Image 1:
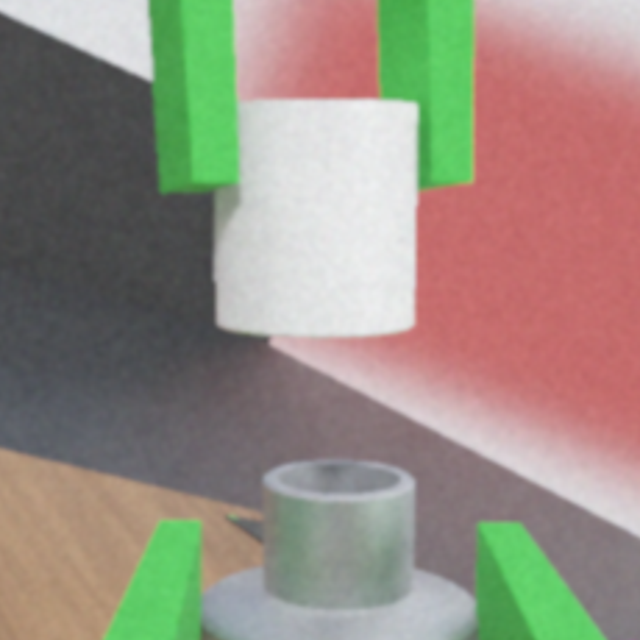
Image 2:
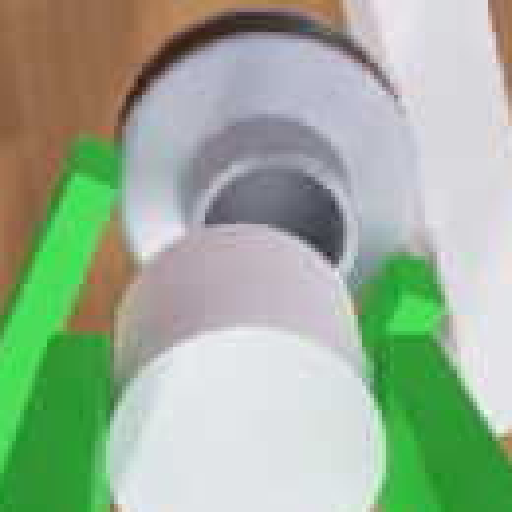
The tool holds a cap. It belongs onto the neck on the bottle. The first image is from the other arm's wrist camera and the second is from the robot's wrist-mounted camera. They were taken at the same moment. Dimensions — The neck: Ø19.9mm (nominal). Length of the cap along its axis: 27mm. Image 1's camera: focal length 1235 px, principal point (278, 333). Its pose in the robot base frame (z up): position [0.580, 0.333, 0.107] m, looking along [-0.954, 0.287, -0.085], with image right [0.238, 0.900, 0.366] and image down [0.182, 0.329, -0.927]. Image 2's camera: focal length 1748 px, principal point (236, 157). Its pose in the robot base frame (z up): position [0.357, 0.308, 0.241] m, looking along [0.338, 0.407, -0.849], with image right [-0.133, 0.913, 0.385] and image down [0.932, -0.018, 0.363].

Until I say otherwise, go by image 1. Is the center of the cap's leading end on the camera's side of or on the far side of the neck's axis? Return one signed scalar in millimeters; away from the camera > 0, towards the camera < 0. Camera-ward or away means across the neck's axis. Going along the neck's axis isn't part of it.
-5.0
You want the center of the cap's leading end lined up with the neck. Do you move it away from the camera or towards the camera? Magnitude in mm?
away, 5.0 mm
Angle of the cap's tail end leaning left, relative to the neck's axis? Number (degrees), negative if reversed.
0
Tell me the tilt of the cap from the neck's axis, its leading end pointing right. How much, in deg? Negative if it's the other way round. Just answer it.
0
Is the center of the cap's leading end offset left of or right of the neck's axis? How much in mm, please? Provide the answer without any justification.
left, 3.3 mm
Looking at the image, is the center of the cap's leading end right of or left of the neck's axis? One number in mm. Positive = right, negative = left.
-3.3
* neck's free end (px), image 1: (338, 477)
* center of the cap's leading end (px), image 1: (314, 324)
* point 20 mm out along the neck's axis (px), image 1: (340, 326)
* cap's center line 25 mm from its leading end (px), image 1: (315, 121)
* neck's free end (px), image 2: (274, 235)
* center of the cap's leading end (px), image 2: (236, 335)
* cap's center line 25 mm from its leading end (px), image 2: (245, 446)
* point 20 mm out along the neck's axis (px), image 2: (284, 301)
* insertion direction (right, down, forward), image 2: [-0.03, -0.30, 0.95]
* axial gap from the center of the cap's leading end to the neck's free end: 20.9 mm
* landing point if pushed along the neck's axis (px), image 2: (229, 263)
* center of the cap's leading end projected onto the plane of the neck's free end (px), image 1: (313, 487)
